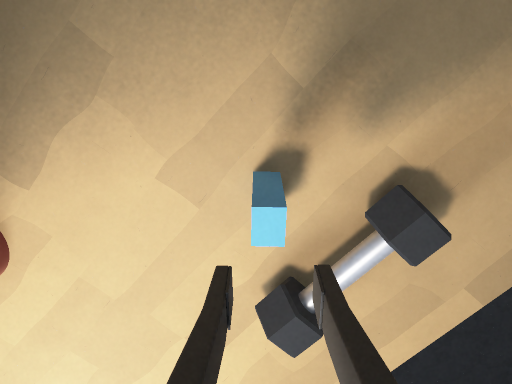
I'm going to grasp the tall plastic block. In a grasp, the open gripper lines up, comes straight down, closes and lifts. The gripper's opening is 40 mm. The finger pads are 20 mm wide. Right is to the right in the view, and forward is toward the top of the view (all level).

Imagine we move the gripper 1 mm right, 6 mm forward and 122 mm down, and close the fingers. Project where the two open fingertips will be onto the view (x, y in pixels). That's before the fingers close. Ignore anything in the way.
(244, 186) and (292, 185)

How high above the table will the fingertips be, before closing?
39 mm

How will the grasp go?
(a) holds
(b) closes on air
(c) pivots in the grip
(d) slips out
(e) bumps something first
a

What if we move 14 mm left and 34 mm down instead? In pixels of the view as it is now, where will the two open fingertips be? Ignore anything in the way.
(212, 247) and (280, 246)

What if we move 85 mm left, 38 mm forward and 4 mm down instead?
(49, 210) and (134, 209)

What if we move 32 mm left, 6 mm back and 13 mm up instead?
(163, 310) and (248, 310)

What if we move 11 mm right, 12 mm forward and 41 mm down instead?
(254, 224) and (321, 223)
